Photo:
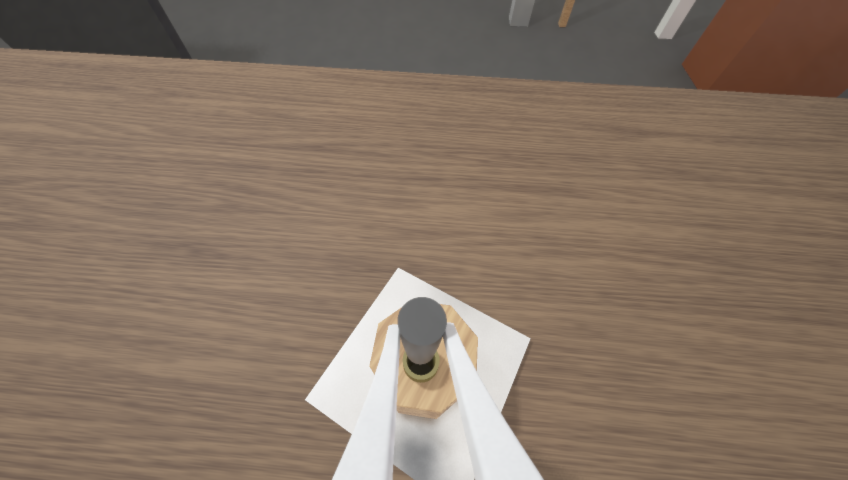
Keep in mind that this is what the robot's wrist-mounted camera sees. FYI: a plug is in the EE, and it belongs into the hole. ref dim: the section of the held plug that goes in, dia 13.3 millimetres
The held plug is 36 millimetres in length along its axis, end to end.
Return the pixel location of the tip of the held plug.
(420, 348)
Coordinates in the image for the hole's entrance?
(421, 359)
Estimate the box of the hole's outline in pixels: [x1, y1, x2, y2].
[406, 345, 435, 375]
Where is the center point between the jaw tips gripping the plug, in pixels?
(421, 329)
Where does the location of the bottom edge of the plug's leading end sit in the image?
(420, 364)
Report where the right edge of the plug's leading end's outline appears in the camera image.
(435, 348)
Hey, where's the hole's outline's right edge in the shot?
(435, 359)
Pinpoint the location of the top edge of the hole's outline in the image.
(421, 345)
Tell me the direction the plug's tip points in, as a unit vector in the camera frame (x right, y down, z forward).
[-0.01, 0.51, 0.86]
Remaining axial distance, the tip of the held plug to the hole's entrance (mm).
Unclear when looking along the axis: about 23 to 40 mm. A side view would help.
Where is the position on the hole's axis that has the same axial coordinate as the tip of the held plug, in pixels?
(422, 341)
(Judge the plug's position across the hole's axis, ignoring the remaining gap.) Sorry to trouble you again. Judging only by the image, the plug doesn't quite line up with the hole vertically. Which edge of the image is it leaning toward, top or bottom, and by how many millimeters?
Bottom, 2.6 mm
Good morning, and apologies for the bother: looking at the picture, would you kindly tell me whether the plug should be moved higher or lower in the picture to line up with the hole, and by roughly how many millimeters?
Higher, by 2.6 mm
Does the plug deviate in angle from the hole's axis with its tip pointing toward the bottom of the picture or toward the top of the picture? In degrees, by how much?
Up, 1.8 deg
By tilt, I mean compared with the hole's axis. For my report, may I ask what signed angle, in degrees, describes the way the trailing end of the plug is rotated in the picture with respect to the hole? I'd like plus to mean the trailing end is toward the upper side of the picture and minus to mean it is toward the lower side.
-1.8°
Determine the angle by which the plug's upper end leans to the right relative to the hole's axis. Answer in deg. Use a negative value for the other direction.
0.2
